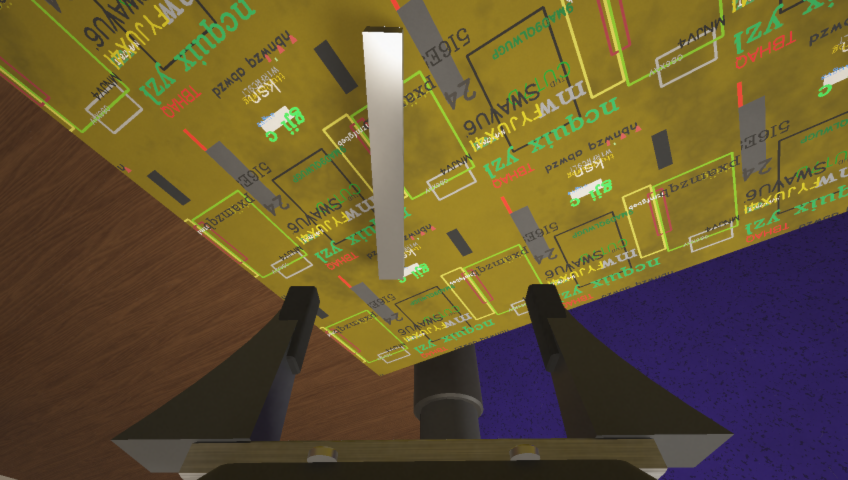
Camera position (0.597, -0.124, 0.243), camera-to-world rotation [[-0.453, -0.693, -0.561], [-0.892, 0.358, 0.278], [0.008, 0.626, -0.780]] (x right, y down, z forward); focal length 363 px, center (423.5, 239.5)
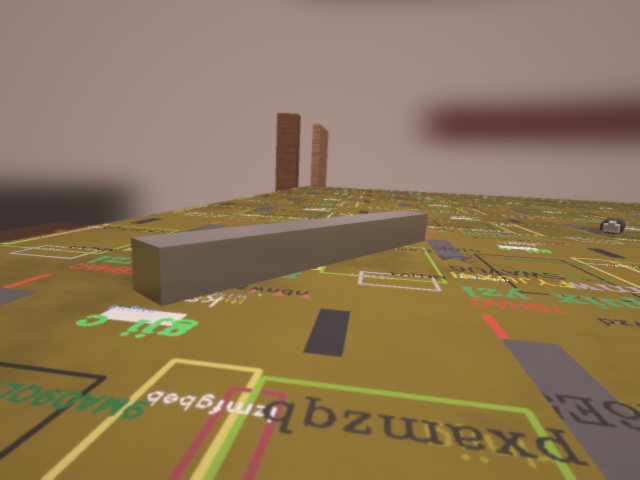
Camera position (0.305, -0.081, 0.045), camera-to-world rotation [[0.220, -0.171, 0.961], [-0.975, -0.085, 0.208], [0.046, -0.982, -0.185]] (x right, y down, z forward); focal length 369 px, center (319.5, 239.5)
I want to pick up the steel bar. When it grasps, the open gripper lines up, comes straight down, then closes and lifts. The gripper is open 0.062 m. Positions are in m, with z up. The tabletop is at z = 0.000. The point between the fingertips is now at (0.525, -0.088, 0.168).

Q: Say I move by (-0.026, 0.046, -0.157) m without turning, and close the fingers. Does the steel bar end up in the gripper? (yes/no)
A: yes
